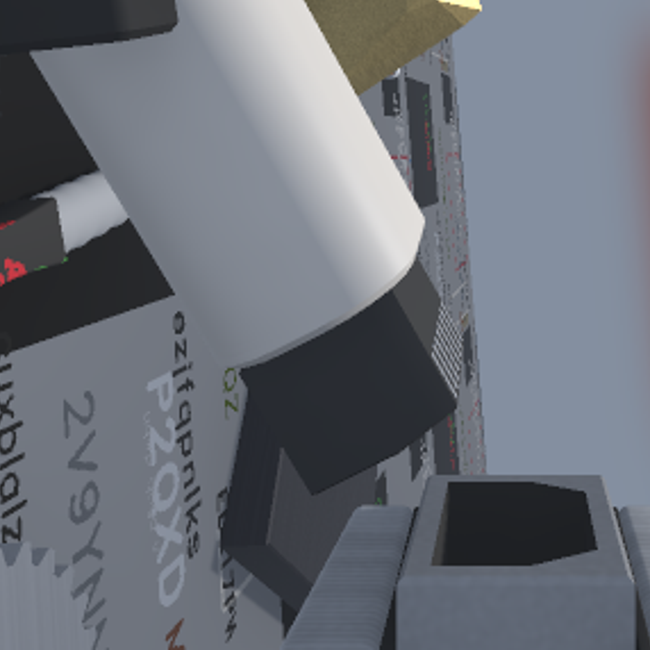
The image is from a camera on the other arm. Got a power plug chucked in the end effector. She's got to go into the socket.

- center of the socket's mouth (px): [515, 518]
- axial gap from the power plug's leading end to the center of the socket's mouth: 9.1 mm
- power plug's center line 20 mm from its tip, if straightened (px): [400, 129]
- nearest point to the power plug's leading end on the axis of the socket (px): [515, 395]
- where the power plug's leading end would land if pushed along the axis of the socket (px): [397, 534]

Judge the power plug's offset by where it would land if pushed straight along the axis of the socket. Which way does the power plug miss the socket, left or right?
left

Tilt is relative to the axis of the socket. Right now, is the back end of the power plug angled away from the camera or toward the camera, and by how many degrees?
Toward the camera, 11 degrees

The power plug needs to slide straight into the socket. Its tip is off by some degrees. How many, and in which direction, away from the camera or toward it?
11 degrees, away from the camera.

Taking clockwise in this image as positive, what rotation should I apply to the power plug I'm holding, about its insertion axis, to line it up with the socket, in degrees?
-2°

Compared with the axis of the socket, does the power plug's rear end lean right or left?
left

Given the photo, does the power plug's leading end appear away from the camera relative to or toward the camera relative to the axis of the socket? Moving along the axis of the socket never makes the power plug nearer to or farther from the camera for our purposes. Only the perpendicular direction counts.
toward

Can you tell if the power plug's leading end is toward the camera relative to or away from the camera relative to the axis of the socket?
toward
